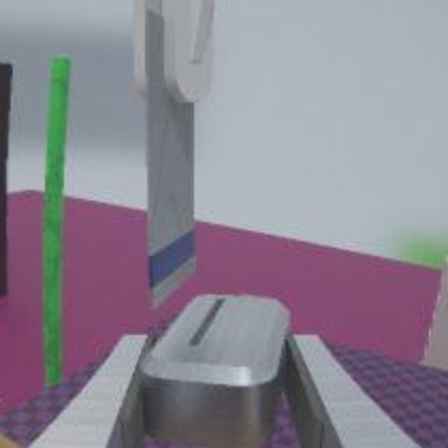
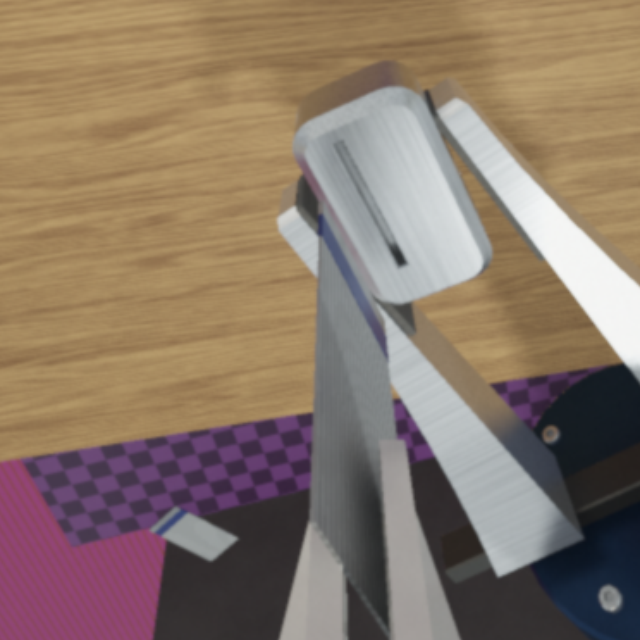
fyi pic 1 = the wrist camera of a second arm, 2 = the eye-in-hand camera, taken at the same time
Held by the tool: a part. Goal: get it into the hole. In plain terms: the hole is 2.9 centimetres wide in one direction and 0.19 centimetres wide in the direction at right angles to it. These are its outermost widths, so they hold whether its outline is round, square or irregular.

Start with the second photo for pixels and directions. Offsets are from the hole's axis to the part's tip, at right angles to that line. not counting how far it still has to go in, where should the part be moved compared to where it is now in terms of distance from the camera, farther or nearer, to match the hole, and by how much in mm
nearer, 6.0 mm
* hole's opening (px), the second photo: (371, 207)
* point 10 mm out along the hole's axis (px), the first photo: (207, 274)
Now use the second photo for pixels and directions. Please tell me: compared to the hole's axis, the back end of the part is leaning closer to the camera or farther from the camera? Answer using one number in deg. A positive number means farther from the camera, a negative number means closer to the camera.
0
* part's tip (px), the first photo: (175, 287)
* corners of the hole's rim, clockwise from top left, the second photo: (332, 146), (342, 141), (407, 264), (398, 267)
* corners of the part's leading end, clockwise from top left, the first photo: (150, 308), (192, 271), (195, 271), (154, 308)
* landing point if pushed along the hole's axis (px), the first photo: (176, 323)
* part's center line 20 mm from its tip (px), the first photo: (173, 190)
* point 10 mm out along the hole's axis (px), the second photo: (375, 240)
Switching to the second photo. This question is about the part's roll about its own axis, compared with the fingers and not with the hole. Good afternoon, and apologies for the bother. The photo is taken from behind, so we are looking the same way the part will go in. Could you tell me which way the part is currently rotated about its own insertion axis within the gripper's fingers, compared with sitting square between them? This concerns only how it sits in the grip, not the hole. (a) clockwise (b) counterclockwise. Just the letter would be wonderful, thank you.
b
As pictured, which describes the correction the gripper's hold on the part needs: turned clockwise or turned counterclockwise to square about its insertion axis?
It needs to be turned clockwise.
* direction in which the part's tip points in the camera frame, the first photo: [0.00, 0.97, 0.23]
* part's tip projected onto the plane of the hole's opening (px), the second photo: (351, 236)
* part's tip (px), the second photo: (353, 263)
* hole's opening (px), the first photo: (208, 318)
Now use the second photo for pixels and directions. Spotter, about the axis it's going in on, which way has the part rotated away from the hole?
Clockwise
